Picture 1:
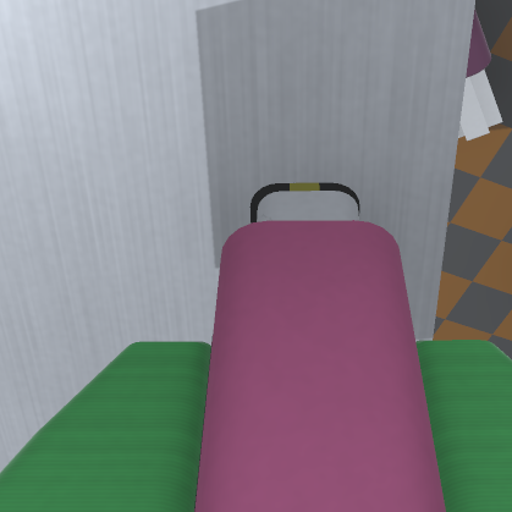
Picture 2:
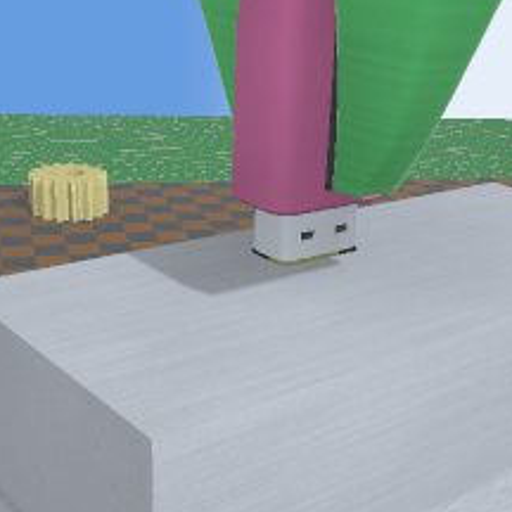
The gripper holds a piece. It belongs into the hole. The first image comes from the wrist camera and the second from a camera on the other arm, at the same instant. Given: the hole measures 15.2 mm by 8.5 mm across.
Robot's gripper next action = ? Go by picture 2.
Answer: It's lined up and straight, so push it straight in.
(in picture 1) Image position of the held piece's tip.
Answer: (307, 261)
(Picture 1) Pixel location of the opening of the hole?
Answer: (304, 259)
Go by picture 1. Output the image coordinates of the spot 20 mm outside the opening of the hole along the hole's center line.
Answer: (310, 471)
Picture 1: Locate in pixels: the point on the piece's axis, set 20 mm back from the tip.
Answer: (314, 475)
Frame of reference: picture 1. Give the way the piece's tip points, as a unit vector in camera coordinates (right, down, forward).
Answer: [0.00, -0.55, 0.83]
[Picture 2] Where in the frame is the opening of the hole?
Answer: (305, 249)
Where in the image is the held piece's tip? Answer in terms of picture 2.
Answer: (304, 247)
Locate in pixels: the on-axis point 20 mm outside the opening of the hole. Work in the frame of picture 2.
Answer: (314, 109)
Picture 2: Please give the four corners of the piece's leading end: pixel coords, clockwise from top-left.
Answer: (248, 248), (324, 232), (359, 247), (283, 264)
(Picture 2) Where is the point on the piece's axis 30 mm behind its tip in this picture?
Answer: (318, 30)
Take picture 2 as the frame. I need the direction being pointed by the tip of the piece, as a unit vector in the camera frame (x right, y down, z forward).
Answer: [-0.08, 0.90, 0.43]
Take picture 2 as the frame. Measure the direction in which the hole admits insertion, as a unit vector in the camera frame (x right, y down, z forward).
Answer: [-0.08, 0.90, 0.43]
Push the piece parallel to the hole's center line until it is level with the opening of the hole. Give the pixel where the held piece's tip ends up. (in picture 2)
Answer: (304, 248)
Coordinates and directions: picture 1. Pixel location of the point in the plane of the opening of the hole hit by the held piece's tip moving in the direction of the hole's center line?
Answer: (307, 260)
